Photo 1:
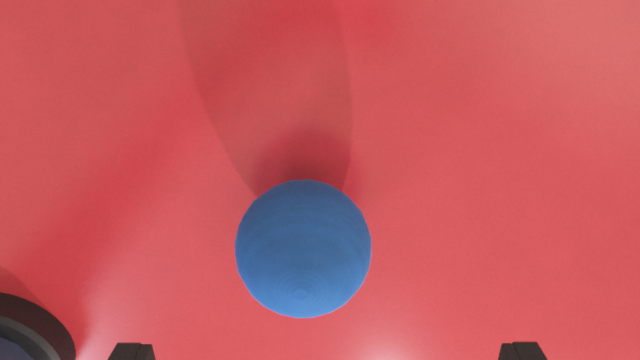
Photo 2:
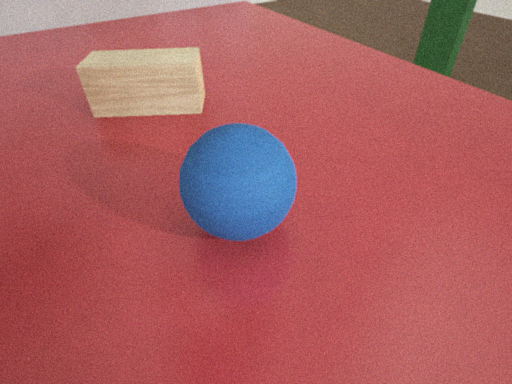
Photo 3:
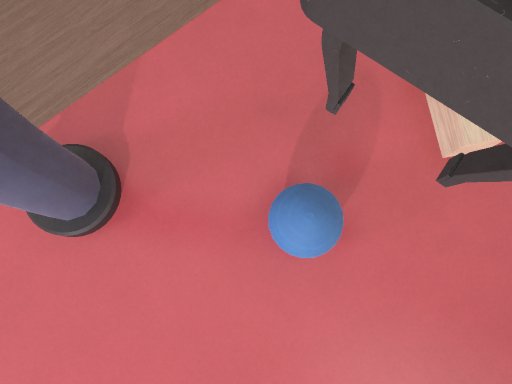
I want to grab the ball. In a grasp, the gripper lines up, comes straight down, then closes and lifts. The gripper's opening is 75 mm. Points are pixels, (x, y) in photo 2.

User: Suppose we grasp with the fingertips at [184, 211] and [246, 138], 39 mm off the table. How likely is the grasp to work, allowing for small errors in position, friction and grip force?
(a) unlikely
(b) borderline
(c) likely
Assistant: c
